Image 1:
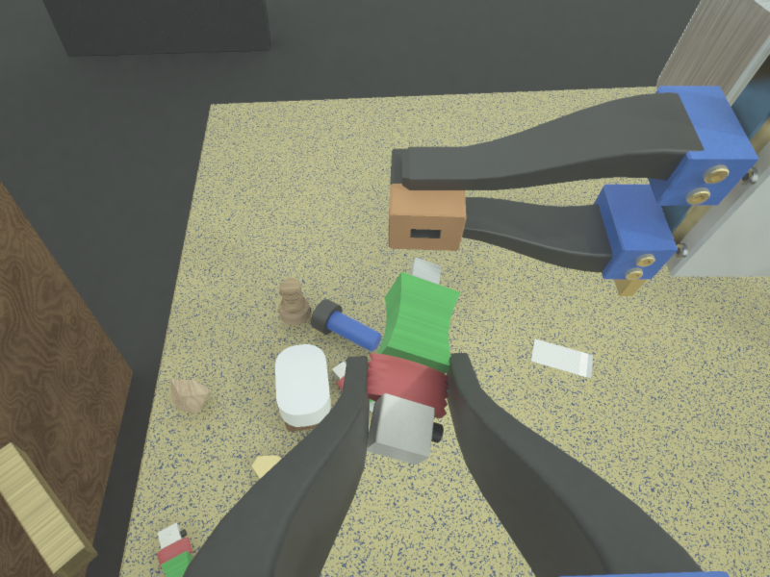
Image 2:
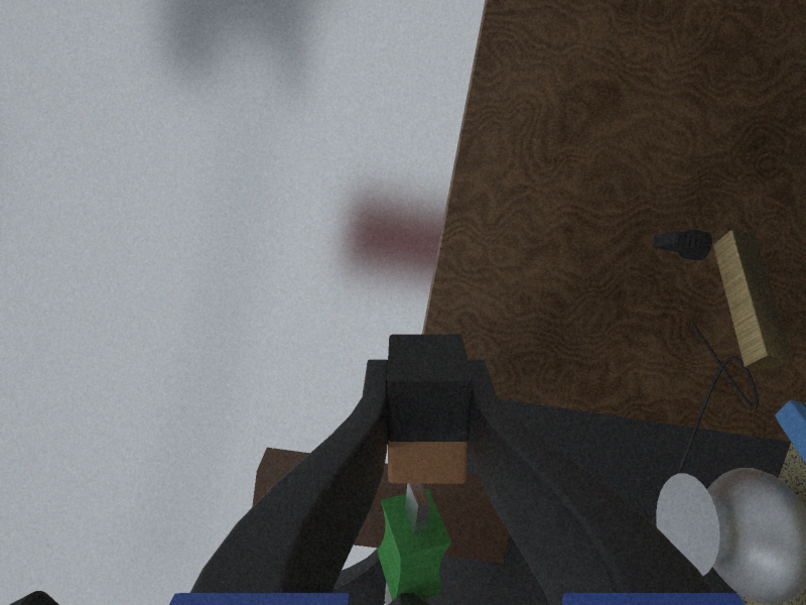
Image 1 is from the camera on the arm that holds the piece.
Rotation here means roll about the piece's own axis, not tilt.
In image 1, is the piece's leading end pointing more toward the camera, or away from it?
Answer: Away

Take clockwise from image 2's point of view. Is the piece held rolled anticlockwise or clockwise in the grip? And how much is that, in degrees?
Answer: Anticlockwise, 19.7 degrees
